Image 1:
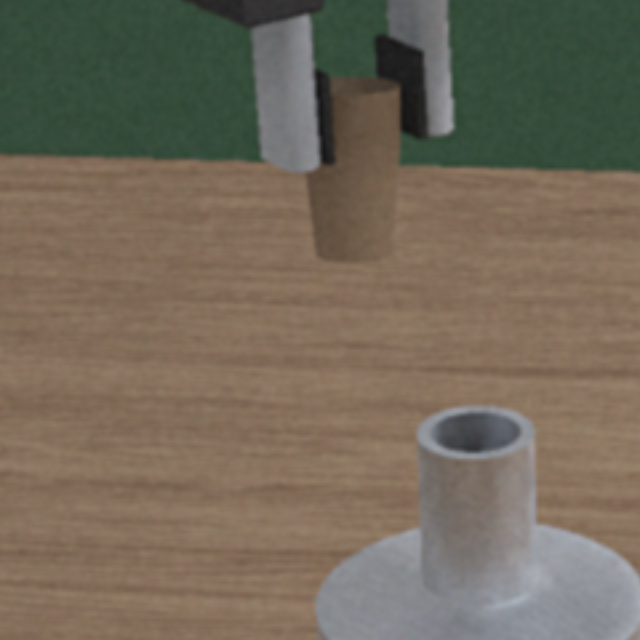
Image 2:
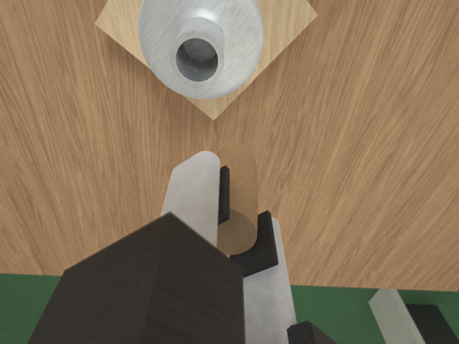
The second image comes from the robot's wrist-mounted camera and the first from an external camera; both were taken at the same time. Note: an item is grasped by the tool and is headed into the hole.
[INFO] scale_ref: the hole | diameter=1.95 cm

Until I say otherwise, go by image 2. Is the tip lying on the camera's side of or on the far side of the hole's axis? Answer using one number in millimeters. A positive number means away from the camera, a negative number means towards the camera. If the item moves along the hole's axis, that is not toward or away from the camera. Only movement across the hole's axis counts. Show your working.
Image 2: tip at (235, 161), hole at (197, 60)
Image 1: tip at (354, 253), hole at (475, 432)
Let g be the gap along the axis, d the offset away from image 2's camera, and s the offset to the right in image 2
s ≈ 17.5 mm
In image 2 it looks 30.3 mm out along the axis: 0.28 g + 0.93 d - 0.22 s = 30.3
In image 1 it looks 36.7 mm out along the axis: 0.89 g + 0.05 d - 0.45 s = 36.7
Solving: g = 48.8 mm, d = 22.0 mm
Final answer: 22.0

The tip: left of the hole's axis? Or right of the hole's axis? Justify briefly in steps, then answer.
Tip at (235, 161), hole at (197, 60)
Gap along the axis ≈ 48.7 mm
Pushed straight in, it lands at (231, 106)
Its miss has a component of 35.9 px right
Scale that way ≈ 2.05 px/mm
Offset = 35.9 / 2.05 = 17.5 mm
Final answer: right
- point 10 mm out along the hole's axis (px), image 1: (474, 390)
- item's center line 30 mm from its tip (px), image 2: (223, 220)
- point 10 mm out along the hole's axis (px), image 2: (195, 67)
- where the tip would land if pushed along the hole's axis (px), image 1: (364, 468)

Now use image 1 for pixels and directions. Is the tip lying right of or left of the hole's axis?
left

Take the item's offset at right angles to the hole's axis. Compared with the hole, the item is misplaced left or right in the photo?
Left
